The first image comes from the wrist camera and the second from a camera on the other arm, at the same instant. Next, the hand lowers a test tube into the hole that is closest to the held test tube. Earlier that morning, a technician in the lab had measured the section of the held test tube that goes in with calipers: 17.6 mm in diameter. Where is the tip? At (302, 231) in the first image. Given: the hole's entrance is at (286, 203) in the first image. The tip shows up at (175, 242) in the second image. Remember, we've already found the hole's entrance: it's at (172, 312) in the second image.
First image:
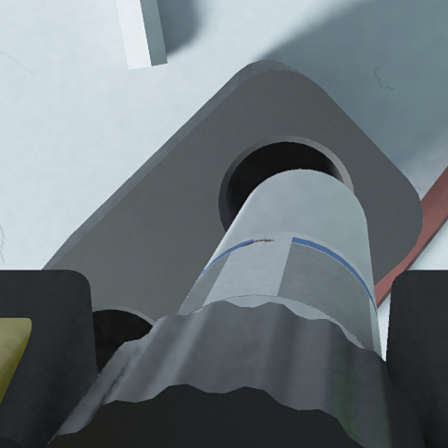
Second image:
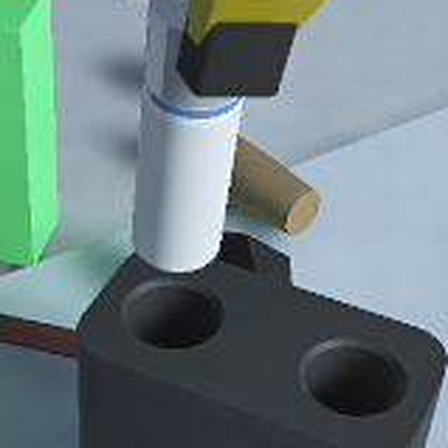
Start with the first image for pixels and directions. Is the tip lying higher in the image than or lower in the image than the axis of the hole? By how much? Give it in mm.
lower, 0.3 mm

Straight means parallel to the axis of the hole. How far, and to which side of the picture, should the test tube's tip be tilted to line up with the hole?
7° to the left
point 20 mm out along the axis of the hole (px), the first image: (295, 232)
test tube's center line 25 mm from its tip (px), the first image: (290, 284)
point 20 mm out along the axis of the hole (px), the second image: (176, 237)
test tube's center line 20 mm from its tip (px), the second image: (184, 167)
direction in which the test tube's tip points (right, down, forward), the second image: [-0.07, 0.61, 0.79]
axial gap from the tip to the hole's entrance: 17.9 mm
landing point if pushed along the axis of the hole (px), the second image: (171, 308)
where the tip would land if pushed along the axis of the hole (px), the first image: (294, 205)

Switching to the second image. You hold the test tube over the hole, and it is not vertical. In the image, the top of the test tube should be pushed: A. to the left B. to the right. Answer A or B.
A
